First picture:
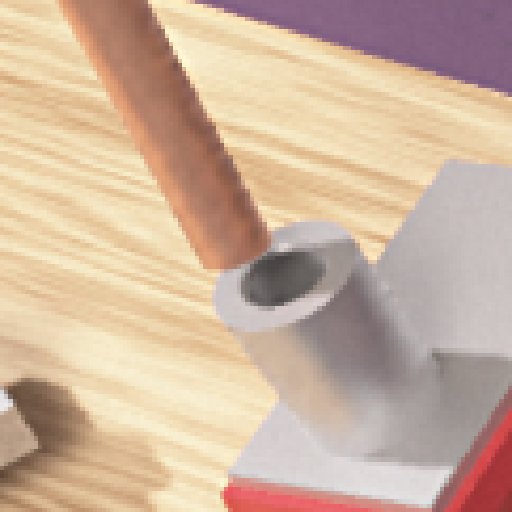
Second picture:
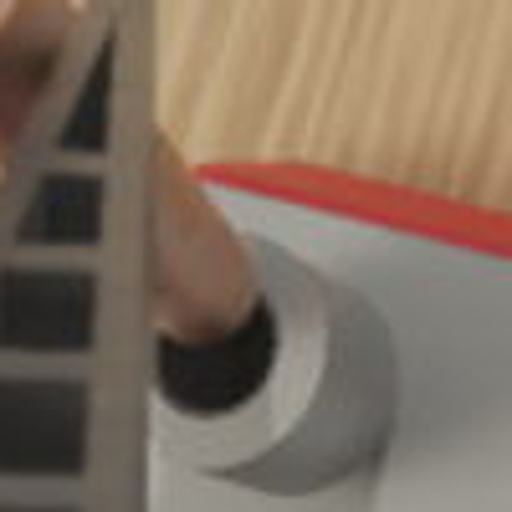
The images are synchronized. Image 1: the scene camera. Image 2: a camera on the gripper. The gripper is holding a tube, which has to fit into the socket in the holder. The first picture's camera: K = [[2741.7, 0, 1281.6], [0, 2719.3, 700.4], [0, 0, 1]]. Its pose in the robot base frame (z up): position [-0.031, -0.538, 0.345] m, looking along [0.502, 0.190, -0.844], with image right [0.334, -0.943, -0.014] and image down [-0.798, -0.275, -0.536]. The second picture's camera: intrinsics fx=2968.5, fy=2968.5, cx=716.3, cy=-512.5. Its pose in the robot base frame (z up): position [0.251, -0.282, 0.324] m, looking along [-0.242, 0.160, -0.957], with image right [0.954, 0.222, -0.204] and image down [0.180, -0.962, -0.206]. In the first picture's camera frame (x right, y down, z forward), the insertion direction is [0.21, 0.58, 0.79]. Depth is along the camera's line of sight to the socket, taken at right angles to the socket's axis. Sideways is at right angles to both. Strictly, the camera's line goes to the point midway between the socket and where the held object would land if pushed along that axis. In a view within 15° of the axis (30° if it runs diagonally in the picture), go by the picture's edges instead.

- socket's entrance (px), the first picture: (284, 274)
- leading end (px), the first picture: (236, 249)
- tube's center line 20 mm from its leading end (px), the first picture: (168, 123)
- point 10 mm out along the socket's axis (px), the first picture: (247, 222)
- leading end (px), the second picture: (201, 286)
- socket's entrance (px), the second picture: (213, 346)
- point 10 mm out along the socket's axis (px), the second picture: (177, 330)
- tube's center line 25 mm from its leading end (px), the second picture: (160, 237)
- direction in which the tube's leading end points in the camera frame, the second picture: [-0.03, 0.40, 0.91]
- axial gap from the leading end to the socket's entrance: 5.1 mm
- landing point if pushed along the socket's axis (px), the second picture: (219, 295)
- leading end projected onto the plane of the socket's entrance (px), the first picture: (255, 276)
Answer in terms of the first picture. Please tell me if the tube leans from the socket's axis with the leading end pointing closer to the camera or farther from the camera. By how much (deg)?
7.9° closer
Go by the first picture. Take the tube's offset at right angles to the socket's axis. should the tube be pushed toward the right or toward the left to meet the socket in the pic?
toward the right
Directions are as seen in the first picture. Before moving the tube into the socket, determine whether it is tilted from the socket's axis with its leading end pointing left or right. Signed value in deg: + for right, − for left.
-6.7
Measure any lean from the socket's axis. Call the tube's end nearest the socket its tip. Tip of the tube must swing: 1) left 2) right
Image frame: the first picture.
2
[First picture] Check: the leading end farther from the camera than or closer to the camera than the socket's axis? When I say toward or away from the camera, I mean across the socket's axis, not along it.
farther
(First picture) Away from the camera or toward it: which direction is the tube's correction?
Toward the camera.
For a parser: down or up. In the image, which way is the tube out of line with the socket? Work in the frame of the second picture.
up
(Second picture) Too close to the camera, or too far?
Too far.
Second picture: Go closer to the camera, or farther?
Closer.
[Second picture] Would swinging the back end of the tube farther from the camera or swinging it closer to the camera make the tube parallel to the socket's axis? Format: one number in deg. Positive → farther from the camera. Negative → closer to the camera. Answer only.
9.4
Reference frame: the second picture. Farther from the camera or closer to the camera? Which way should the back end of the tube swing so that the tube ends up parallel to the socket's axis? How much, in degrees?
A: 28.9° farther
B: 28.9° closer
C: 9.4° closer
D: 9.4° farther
D
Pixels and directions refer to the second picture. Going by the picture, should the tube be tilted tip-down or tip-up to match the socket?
tip-up
